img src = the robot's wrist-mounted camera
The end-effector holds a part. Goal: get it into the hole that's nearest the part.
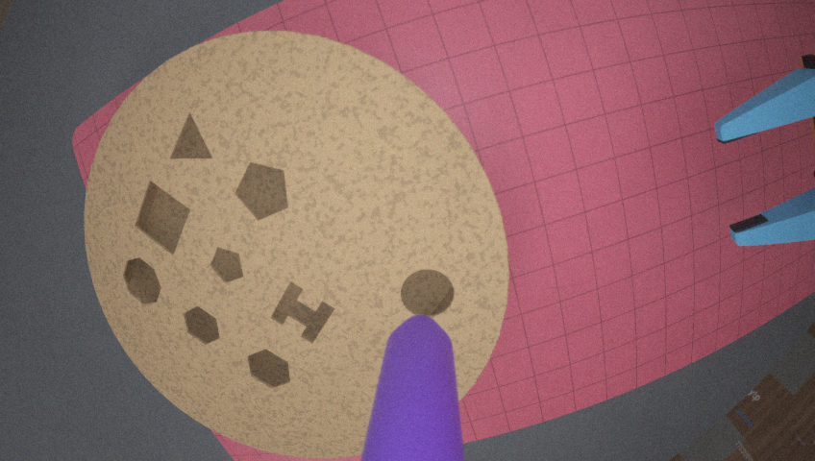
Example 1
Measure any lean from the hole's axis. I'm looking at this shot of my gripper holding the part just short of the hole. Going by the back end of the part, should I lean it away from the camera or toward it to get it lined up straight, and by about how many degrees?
Away from the camera, 5°
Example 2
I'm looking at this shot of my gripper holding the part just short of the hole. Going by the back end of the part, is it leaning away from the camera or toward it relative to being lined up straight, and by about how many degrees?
Toward the camera, 5°
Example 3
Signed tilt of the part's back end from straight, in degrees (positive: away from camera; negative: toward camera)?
-5°
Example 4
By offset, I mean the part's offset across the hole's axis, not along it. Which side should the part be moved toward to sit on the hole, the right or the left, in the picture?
right
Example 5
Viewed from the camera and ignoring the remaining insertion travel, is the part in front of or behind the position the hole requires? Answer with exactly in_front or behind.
behind
